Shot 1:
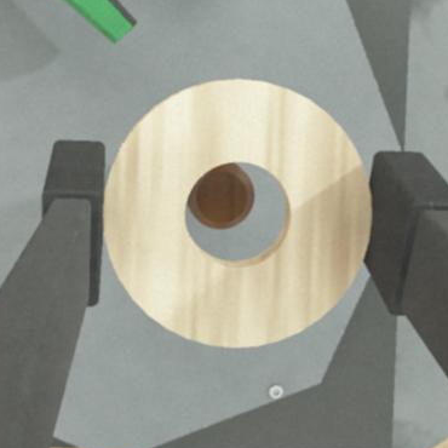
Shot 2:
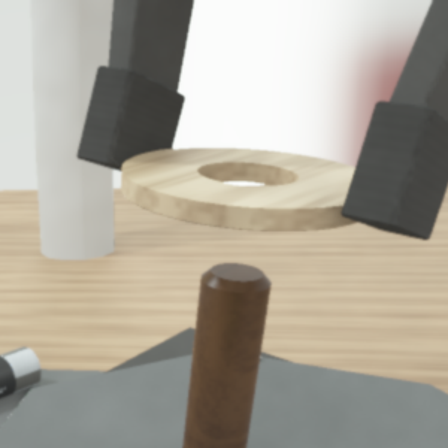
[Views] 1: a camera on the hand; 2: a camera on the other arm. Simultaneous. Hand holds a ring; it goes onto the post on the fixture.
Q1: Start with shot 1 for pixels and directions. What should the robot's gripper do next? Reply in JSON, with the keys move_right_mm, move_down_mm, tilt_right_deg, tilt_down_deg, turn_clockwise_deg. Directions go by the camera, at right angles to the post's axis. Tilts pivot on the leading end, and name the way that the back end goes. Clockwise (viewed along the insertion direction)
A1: {"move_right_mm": 0.0, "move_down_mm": 0.9, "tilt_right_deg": 0, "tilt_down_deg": 0, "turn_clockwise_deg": 0}
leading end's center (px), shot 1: (234, 210)
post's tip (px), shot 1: (221, 197)
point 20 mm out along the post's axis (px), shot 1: (235, 216)
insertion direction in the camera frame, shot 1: [-0.02, -0.04, 1.00]
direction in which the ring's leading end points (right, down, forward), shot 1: [-0.02, -0.04, 1.00]
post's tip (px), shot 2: (237, 271)
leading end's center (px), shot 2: (245, 194)
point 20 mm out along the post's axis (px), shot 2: (248, 185)
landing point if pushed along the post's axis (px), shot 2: (234, 272)
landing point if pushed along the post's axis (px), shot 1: (222, 193)
